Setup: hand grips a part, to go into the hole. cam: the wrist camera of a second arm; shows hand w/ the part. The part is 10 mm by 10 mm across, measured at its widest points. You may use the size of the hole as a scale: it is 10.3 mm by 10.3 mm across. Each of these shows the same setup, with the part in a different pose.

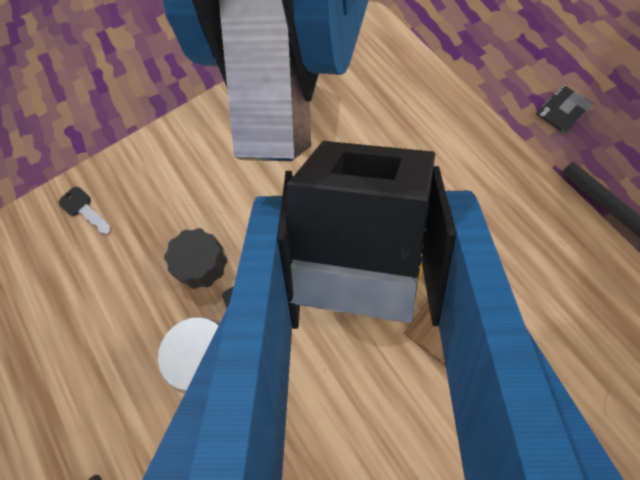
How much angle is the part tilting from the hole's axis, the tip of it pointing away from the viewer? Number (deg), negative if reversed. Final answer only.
-8
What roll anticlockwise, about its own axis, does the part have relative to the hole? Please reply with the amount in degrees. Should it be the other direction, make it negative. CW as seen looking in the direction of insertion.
0
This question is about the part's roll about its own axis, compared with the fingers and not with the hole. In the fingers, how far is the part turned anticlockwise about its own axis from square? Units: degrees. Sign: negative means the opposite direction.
0
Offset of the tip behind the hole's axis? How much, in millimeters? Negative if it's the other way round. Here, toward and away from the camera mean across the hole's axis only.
1.2
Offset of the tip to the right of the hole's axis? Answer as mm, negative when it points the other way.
-15.4
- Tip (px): (274, 155)
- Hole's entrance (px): (367, 165)
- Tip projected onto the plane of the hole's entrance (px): (274, 161)

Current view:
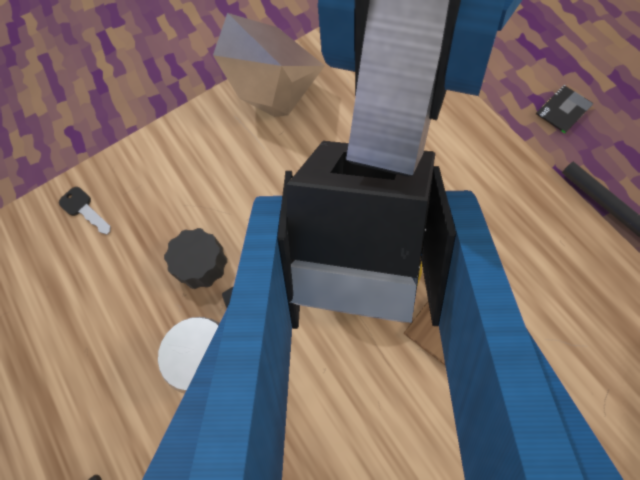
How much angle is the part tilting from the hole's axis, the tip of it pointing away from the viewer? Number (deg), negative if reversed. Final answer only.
1
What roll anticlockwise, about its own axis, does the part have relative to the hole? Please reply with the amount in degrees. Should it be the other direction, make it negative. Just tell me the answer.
-4
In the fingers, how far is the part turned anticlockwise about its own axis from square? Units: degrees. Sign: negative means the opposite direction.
0
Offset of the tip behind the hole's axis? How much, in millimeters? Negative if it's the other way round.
-4.4
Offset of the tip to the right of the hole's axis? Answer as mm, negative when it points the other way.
2.8
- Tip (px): (385, 160)
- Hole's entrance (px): (367, 165)
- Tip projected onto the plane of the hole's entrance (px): (384, 176)

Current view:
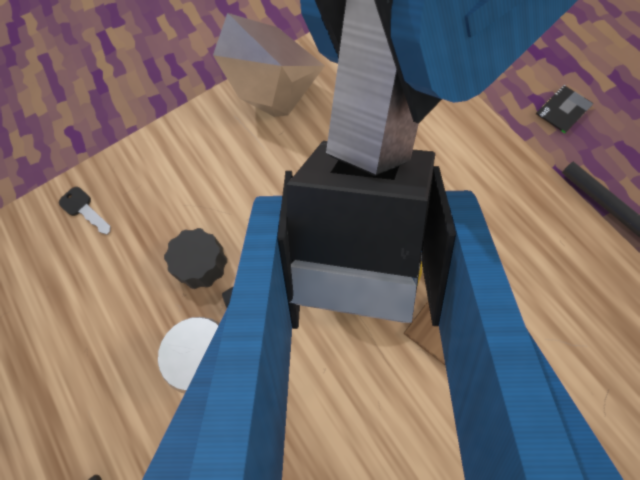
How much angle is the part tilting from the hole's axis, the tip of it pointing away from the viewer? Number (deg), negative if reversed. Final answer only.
1
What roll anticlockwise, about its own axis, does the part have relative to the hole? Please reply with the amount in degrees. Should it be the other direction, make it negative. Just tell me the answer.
-26
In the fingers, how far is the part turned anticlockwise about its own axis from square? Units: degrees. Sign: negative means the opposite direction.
10
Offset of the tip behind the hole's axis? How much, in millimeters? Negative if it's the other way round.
-0.1
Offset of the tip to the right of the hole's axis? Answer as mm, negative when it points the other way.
0.0
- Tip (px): (368, 160)
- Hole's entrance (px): (367, 165)
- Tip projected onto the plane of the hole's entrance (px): (367, 165)
